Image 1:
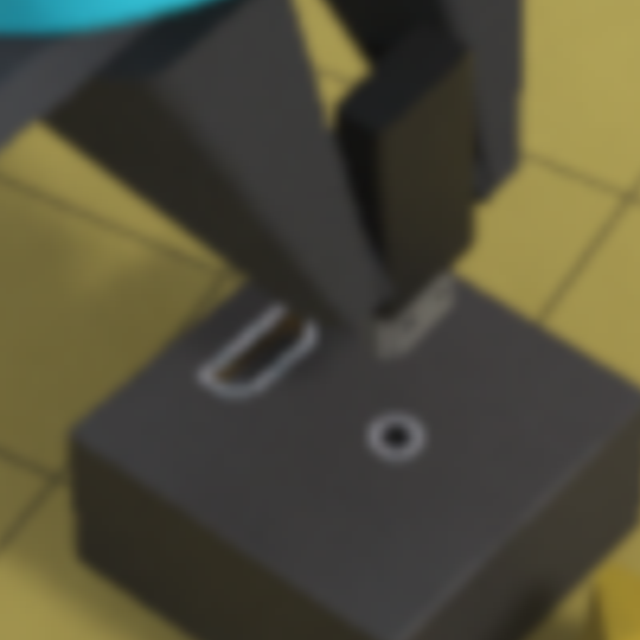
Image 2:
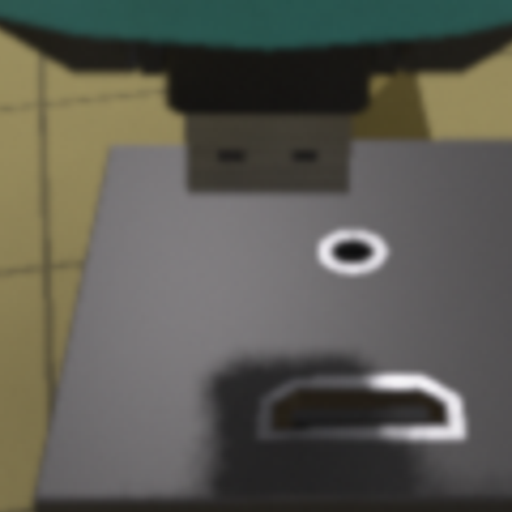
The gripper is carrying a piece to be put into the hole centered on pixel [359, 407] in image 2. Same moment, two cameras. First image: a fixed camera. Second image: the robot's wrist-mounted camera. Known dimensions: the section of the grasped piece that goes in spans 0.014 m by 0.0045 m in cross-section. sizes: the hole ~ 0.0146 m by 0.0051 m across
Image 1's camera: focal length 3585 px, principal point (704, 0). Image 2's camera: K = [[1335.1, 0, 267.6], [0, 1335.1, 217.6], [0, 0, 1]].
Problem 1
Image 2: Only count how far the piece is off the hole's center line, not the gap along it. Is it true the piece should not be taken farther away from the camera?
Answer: Yes
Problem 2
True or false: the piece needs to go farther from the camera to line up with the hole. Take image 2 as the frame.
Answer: False
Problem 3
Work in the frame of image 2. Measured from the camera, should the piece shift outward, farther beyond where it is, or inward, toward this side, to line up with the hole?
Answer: Inward
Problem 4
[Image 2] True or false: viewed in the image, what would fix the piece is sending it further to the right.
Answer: True
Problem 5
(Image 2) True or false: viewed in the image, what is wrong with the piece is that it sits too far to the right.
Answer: False
